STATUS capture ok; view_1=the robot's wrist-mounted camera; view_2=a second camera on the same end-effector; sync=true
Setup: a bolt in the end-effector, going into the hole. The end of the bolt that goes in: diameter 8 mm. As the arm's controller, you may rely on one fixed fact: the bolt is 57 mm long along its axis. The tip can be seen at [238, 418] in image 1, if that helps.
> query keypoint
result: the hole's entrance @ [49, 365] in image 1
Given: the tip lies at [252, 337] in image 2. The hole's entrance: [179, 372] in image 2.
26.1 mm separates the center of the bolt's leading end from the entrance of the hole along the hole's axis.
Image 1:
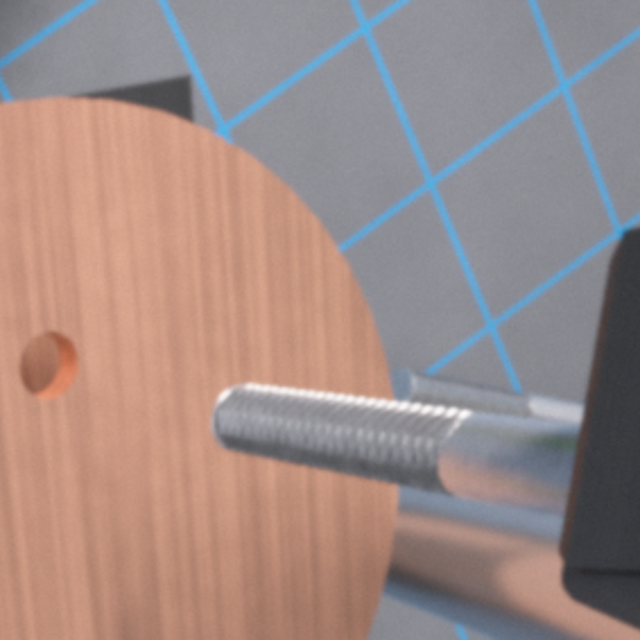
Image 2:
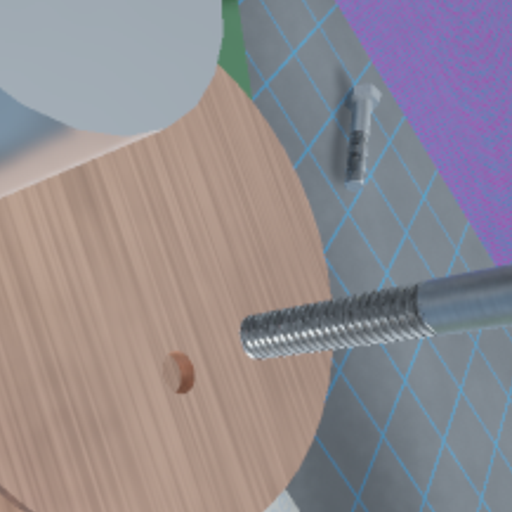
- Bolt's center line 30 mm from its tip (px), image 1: [478, 456]
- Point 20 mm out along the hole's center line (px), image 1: [149, 379]
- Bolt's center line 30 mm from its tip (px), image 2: [437, 307]
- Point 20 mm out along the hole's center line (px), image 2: [257, 360]
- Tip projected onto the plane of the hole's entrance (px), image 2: [148, 356]
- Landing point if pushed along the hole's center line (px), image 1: [95, 393]
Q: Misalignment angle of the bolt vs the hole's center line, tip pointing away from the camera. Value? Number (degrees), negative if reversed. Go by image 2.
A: -2
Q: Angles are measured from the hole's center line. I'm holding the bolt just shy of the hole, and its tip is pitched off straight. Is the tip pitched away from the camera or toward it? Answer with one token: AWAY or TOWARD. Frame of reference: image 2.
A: TOWARD
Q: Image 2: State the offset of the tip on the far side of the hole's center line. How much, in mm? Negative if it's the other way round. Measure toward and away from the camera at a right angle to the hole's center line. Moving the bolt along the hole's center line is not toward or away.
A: -7
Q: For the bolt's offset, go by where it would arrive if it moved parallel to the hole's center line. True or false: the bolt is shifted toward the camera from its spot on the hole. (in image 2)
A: True
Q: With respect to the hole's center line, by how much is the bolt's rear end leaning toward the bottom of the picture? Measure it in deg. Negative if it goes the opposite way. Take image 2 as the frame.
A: 1
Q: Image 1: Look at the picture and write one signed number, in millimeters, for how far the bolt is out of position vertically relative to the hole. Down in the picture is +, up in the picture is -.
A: +3 mm
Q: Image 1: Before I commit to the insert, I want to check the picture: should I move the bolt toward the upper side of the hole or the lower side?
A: Move it toward the upper side in the picture.
